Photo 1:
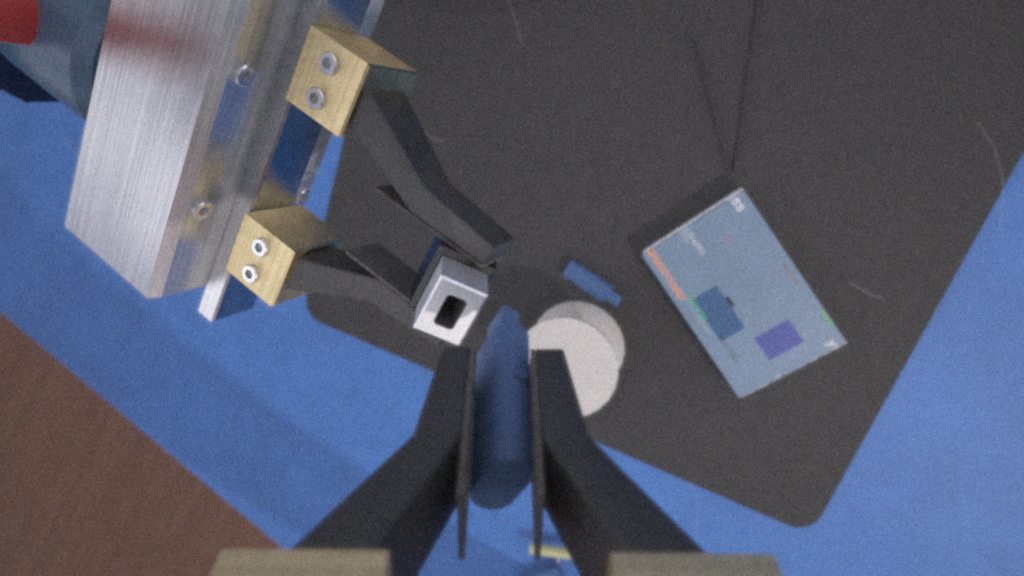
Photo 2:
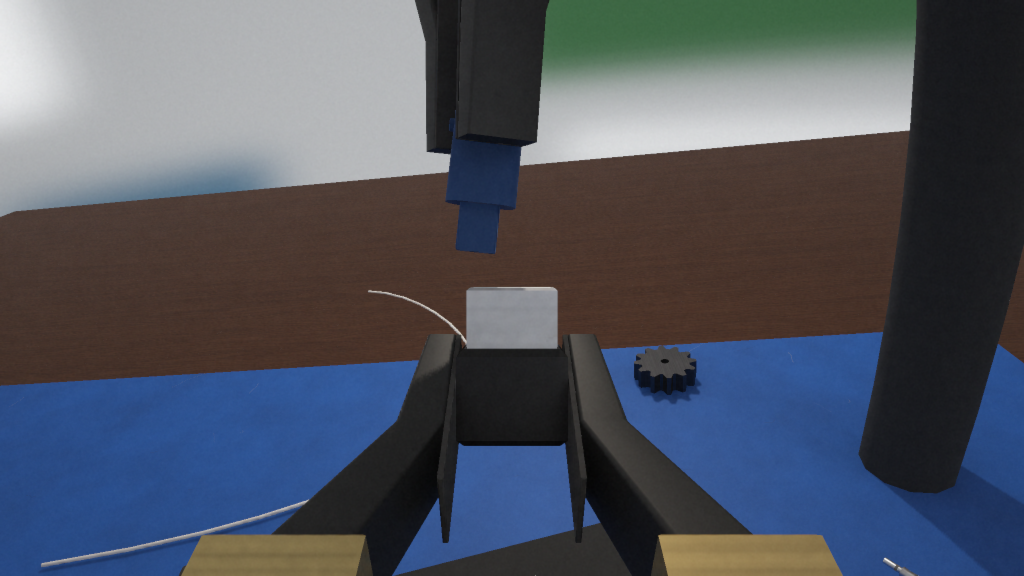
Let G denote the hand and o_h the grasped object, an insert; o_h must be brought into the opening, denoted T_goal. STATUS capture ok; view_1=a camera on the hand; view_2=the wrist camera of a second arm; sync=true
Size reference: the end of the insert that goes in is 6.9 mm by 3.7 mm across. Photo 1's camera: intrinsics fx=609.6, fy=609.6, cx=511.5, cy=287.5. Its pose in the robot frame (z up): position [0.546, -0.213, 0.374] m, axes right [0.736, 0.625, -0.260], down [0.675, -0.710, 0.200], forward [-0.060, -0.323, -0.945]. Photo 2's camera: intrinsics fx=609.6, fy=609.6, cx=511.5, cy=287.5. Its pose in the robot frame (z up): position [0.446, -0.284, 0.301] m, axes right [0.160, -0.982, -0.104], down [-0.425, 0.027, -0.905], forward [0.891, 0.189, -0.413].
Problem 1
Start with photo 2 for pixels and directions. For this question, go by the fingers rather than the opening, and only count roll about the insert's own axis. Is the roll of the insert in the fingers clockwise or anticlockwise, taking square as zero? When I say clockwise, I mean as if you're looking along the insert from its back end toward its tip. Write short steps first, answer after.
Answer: Across its tip, its midline runs from (455, 249) to (495, 253)
Square in the fingers, that would run from (457, 249) to (493, 254)
So it's rolled about 28° clockwise
=> clockwise
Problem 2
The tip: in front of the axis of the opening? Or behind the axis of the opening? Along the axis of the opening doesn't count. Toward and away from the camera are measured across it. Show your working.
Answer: Photo 2: tip at (475, 251), opening at (511, 287)
Photo 1: tip at (502, 320), opening at (450, 312)
Let g be the gap along the axis, d the offset away from photo 2's camera, and s the offset to the right in photo 2
s ≈ -6.1 mm
In photo 2 it looks 6.2 mm out along the axis: 1.0 g + 0.01 d = 6.2
In photo 1 it looks 10.4 mm across the axis (right is positive): 0.94 d - 0.34 s = 10.4
Solving: g = 6.1 mm, d = 8.9 mm
=> behind
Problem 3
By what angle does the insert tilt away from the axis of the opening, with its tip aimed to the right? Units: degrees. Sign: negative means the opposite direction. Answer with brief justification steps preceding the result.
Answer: Tip at (475, 251)
10 mm back along its center line: (481, 194)
If it were straight, that would be at (475, 194)
The difference has a component of 6.1 px to the right
At about 5.74 px/mm, that's 6.1 / 5.74 = 1.1 mm
Its back end leans asin(1.1 / 10) = 6° that way, so its tip points to the left
=> -6
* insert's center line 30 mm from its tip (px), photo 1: (501, 438)
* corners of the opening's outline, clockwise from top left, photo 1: (448, 295), (466, 302), (451, 329), (434, 322)
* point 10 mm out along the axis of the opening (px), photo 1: (448, 339)
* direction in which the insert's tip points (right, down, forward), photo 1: [-0.01, -0.56, 0.83]
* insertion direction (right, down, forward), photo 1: [-0.05, -0.48, 0.88]
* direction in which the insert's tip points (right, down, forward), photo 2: [-0.11, 0.99, 0.01]
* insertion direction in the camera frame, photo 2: [0.00, 1.00, 0.01]
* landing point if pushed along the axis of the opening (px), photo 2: (475, 286)
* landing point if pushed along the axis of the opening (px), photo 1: (501, 304)
